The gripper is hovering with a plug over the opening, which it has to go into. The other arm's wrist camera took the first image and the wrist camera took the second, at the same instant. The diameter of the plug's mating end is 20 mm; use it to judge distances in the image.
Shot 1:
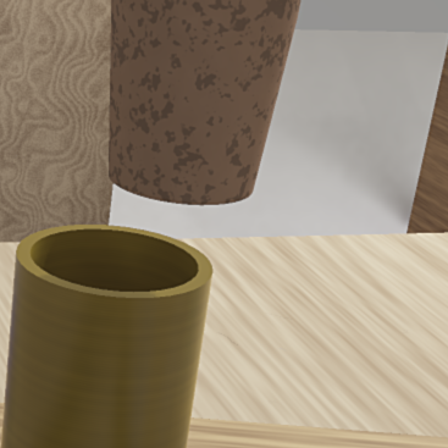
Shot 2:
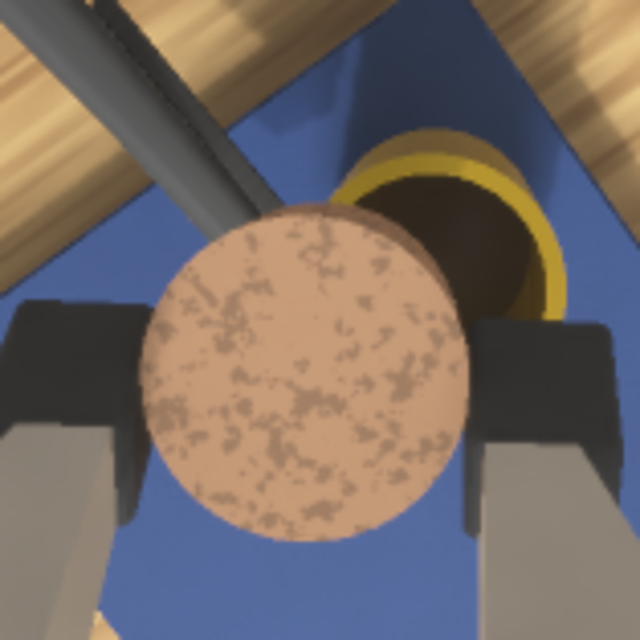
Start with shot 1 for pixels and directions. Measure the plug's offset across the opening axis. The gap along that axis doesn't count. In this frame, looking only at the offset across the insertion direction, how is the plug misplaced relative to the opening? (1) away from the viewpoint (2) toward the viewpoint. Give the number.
2
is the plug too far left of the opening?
no
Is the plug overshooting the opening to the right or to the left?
right
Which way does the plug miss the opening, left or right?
right
